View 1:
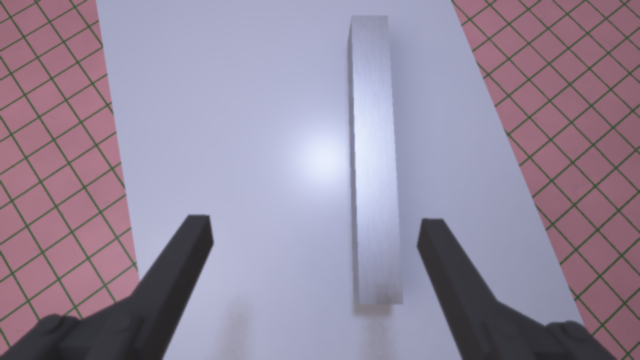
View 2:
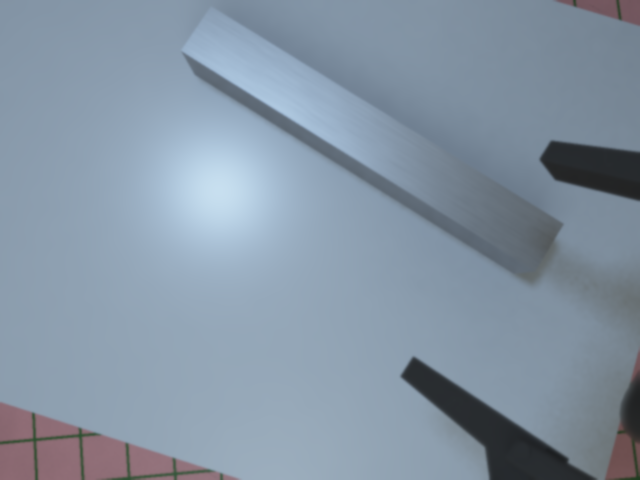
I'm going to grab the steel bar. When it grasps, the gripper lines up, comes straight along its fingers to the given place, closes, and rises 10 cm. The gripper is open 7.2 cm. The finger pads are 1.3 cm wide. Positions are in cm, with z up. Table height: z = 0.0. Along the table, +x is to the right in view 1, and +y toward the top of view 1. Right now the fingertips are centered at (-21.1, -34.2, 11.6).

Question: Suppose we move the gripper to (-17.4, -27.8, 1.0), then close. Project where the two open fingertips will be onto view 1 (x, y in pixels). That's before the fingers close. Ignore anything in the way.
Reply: (316, 148) and (419, 150)

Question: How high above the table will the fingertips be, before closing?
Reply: 1.0 cm

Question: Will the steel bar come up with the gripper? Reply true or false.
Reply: true
